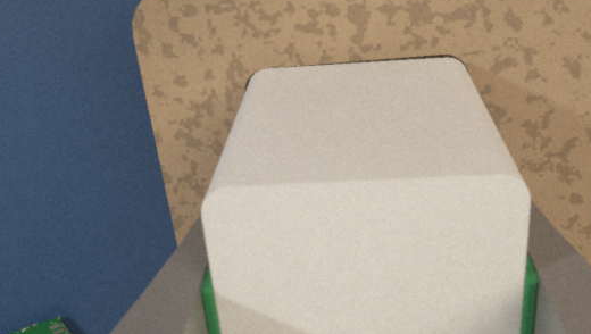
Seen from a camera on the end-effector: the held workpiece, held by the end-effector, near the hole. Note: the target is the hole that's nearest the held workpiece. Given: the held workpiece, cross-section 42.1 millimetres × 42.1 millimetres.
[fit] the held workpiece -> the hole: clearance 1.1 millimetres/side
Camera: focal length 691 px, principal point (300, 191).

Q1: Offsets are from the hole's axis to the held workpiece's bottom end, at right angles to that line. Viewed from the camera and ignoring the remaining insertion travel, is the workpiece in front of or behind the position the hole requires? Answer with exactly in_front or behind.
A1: in_front
